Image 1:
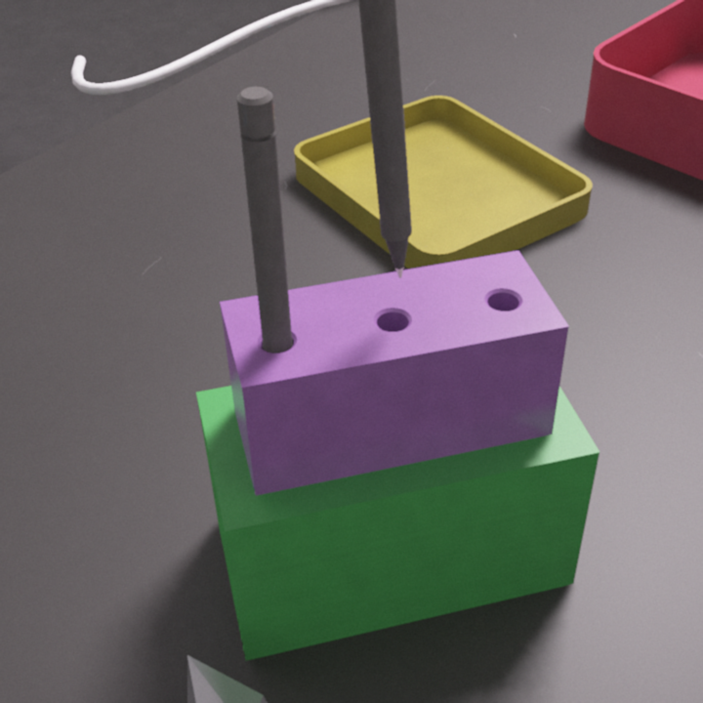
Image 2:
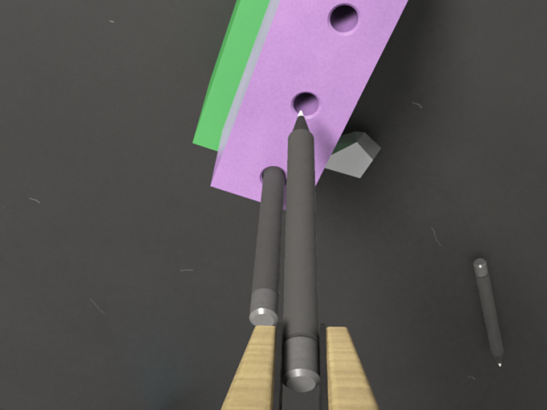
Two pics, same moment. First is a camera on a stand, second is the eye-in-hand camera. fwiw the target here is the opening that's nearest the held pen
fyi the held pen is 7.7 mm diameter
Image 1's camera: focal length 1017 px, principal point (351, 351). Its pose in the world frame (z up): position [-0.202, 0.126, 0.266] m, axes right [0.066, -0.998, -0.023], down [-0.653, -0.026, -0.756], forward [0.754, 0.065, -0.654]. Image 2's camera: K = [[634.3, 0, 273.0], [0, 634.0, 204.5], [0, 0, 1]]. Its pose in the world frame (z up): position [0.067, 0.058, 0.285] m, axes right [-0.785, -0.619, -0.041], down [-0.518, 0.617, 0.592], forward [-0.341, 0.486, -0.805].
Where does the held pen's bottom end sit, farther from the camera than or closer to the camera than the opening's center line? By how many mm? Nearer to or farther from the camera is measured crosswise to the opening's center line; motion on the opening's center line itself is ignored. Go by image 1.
farther, 3.5 mm
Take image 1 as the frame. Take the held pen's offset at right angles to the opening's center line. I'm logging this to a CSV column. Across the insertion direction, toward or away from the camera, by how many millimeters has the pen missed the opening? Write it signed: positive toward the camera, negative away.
-3.5
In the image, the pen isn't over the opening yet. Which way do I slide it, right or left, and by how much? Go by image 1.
Left, 1.9 mm
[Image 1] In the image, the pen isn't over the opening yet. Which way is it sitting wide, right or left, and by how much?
Right, 1.9 mm
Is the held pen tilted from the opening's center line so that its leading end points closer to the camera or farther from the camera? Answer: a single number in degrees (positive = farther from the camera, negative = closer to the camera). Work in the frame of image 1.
+4
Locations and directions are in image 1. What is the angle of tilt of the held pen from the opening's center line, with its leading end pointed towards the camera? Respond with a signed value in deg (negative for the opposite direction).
-4
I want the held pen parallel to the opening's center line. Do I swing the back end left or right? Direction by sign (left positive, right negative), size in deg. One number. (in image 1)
-4
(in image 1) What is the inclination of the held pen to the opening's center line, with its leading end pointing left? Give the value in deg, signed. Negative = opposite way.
-4
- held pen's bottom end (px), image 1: (400, 277)
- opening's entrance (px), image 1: (392, 319)
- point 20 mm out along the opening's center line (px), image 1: (393, 257)
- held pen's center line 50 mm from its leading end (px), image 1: (386, 106)
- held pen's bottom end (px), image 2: (300, 111)
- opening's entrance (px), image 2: (306, 105)
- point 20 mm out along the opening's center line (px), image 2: (306, 136)
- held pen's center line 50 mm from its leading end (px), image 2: (300, 222)
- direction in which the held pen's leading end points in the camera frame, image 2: [0.03, -0.67, 0.74]
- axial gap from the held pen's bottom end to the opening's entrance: 11.2 mm
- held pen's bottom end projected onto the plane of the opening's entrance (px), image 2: (301, 95)
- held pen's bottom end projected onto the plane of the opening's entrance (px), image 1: (399, 311)
